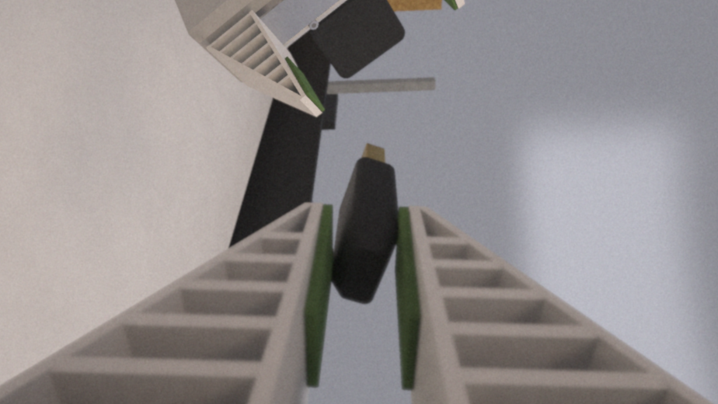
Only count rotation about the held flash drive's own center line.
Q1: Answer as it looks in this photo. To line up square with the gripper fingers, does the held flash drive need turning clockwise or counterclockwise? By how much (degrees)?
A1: 17 degrees counterclockwise
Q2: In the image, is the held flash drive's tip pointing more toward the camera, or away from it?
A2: away
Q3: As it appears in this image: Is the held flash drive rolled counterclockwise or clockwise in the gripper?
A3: clockwise
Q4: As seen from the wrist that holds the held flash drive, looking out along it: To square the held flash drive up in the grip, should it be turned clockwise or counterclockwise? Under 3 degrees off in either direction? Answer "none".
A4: counterclockwise
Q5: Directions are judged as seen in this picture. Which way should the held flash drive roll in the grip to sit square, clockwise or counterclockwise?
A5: counterclockwise
